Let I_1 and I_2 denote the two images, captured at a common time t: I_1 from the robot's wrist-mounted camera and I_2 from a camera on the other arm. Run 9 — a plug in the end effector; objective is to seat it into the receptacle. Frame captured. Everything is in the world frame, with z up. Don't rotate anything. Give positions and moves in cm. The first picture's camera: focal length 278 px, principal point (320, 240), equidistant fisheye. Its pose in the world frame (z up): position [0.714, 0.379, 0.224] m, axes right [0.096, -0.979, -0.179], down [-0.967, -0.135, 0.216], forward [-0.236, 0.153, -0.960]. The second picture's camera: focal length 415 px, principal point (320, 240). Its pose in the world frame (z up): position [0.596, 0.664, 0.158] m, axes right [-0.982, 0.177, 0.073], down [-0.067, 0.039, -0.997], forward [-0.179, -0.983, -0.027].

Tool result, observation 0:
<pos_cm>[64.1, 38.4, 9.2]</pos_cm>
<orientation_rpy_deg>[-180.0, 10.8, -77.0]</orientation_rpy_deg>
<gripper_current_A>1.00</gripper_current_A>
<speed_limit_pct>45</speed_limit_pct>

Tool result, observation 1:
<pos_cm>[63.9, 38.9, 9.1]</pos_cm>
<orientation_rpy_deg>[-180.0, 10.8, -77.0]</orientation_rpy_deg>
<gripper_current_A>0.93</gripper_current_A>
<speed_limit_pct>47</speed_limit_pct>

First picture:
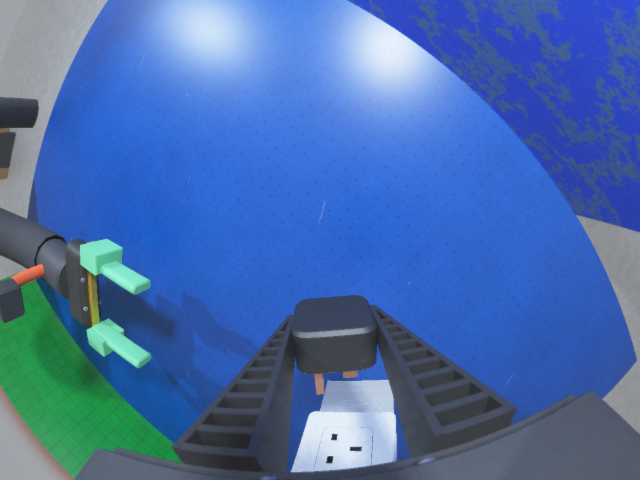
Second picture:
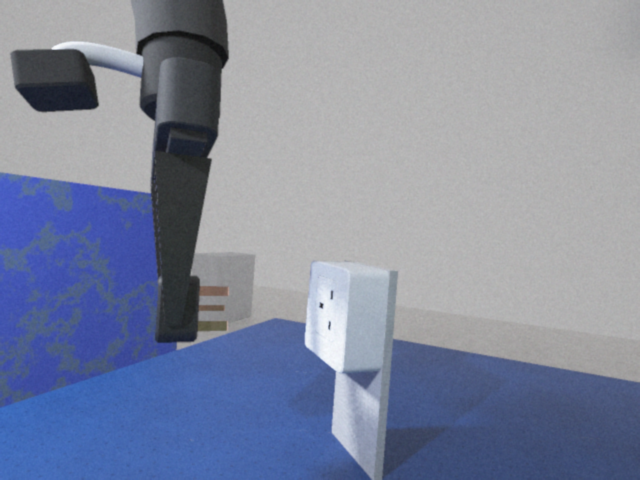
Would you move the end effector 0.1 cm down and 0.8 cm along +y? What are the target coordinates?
[63.9, 39.7, 9.0]

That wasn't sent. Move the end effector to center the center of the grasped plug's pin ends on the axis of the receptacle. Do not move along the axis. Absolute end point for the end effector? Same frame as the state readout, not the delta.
[63.9, 38.9, 9.1]

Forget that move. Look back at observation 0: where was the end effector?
[64.1, 38.4, 9.2]
